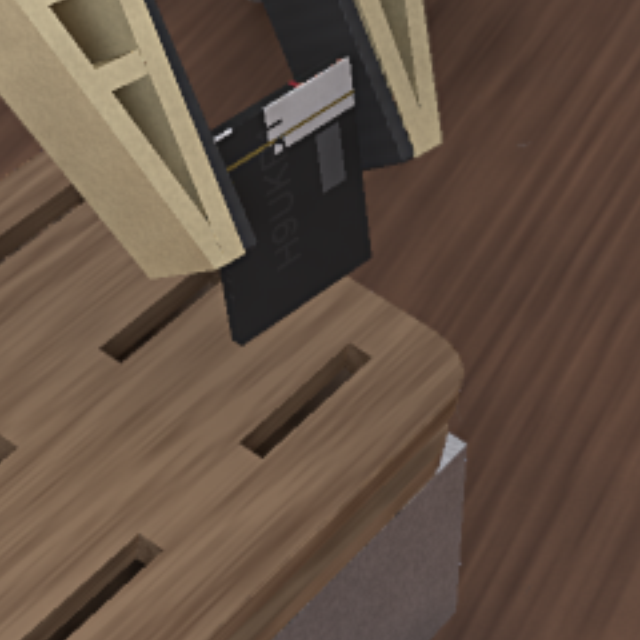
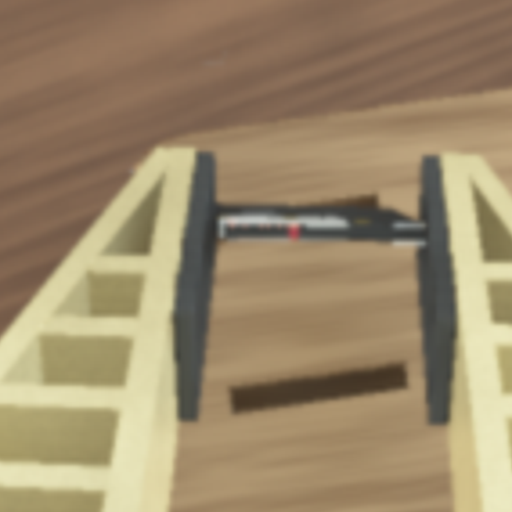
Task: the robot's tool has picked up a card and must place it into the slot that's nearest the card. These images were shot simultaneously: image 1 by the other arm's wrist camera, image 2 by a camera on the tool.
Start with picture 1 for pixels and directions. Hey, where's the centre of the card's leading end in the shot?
(303, 299)

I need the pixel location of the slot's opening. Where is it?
(307, 399)

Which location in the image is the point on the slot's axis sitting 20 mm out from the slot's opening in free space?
(327, 299)

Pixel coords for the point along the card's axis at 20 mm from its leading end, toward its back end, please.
(285, 176)

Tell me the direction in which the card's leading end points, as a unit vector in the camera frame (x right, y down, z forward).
[0.12, 0.75, 0.65]

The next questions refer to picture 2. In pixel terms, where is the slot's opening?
(293, 218)

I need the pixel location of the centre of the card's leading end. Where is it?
(302, 212)

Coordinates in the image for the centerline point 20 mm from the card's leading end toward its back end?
(315, 224)

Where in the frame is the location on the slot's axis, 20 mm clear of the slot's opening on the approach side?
(291, 190)

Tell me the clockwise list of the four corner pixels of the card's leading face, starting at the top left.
(214, 202), (391, 207), (390, 222), (214, 218)

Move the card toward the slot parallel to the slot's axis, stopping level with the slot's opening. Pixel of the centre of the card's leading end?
(303, 237)

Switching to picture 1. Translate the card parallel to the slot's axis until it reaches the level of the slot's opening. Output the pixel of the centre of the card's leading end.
(285, 392)

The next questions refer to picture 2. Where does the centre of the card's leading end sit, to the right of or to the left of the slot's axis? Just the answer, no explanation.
right

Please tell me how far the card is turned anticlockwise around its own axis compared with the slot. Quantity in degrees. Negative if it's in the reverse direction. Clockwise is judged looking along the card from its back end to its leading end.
-9.5

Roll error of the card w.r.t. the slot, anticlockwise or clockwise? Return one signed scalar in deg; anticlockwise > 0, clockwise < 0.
-9.5

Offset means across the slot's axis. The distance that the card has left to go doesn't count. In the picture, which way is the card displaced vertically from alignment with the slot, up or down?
Down

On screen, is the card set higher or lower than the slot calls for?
lower

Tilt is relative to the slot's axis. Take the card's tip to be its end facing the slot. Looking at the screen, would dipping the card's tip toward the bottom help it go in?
Yes

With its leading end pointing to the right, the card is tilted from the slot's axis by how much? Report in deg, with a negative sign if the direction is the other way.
-4.8

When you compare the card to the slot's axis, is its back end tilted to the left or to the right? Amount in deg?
4.8° right

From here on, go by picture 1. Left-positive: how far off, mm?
3.1 mm

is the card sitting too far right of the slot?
no
